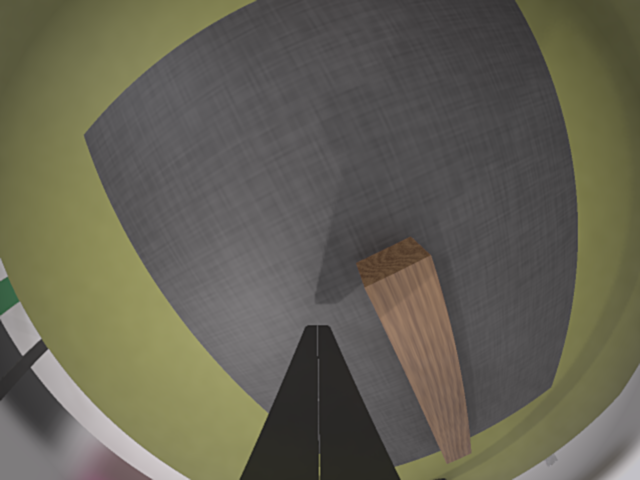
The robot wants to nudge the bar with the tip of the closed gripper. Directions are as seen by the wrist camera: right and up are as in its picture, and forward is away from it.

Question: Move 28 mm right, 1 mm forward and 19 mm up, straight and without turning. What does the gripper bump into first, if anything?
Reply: The bar
